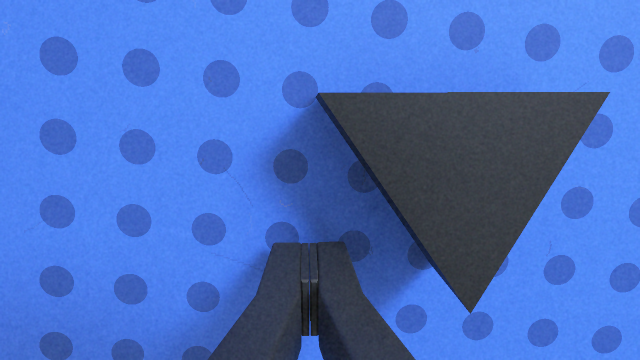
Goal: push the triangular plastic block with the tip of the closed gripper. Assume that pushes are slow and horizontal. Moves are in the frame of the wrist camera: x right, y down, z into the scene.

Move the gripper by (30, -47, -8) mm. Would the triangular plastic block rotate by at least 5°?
Yes.
